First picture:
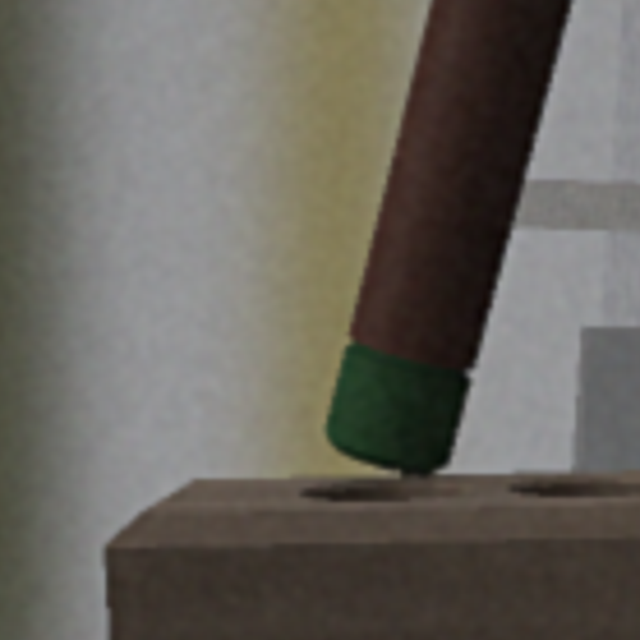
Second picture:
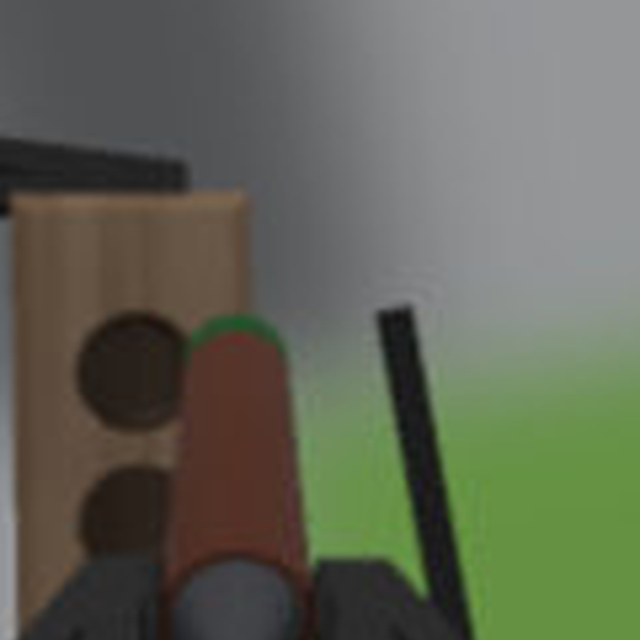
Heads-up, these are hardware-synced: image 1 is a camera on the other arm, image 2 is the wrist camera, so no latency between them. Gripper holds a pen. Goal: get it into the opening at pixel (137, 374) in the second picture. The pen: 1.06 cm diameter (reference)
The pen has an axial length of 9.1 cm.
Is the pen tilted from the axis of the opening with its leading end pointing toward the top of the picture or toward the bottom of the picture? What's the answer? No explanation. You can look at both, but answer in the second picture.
up
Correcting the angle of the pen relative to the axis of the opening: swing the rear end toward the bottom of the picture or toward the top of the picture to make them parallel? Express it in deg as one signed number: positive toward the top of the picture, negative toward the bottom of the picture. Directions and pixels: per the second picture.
+16.4
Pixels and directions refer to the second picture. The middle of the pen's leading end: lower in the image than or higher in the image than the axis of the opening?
higher
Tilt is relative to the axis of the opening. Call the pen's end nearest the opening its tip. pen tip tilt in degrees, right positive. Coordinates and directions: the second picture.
3.0
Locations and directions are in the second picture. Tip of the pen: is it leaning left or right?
Right.
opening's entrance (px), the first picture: (387, 490)
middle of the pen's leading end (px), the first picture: (384, 459)
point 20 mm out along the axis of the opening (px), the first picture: (378, 224)
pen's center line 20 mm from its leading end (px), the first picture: (445, 219)
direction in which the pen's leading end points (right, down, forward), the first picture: [-0.26, 0.94, 0.21]
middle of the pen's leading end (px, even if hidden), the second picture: (236, 361)
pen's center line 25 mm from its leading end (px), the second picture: (236, 427)
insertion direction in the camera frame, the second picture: [-0.01, 0.00, 1.00]
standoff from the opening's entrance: 1.3 mm
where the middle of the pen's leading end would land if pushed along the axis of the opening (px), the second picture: (235, 362)
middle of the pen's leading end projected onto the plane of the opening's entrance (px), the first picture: (384, 475)
